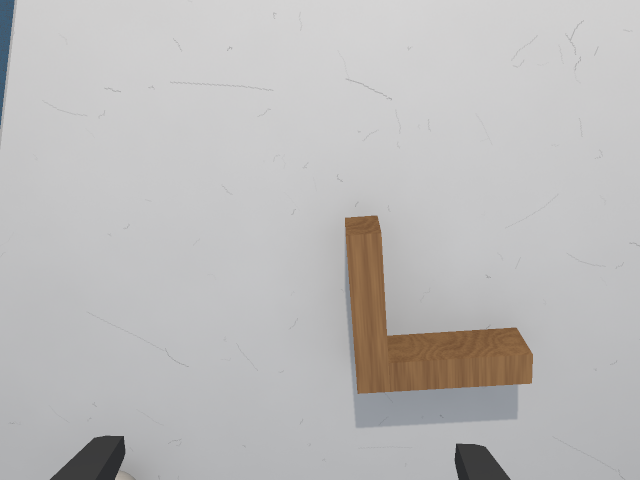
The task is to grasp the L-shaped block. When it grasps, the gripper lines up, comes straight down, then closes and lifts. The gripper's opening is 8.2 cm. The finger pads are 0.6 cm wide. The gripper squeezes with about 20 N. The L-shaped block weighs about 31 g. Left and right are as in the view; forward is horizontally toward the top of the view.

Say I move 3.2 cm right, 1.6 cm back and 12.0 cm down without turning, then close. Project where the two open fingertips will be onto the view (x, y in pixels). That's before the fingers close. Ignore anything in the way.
[289, 301] and [474, 304]

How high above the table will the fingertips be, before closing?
1.6 cm

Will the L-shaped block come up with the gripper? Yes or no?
Yes
